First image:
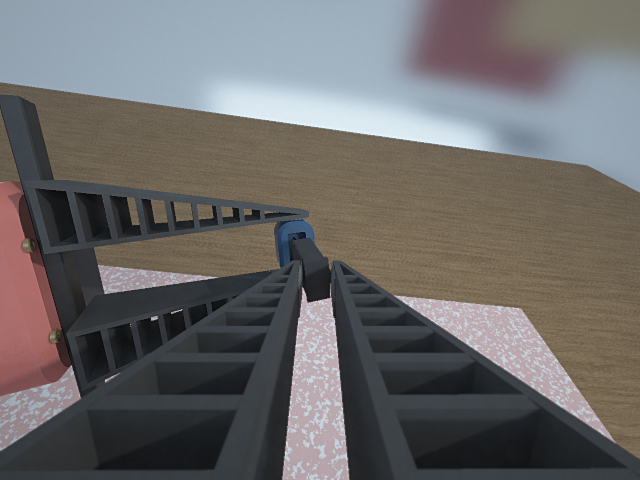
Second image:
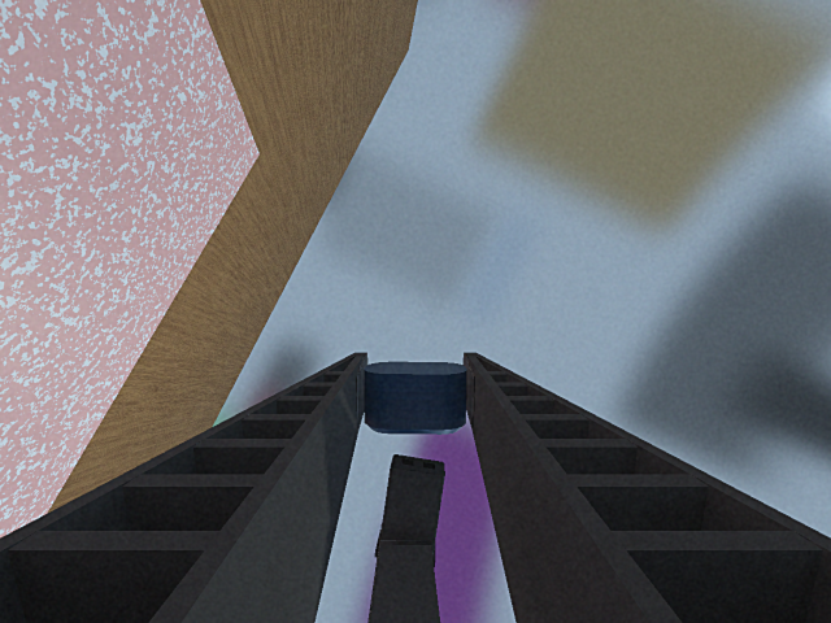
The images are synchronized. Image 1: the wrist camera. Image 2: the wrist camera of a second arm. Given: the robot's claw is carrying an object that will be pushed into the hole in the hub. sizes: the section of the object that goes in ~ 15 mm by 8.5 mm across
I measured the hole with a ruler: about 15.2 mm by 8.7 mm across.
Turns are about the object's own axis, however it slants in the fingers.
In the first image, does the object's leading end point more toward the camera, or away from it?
away

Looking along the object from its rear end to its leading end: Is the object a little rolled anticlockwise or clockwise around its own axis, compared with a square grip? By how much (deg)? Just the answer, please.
anticlockwise, 4°

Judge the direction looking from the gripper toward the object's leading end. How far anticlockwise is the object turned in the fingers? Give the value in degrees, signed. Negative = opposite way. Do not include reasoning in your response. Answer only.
4
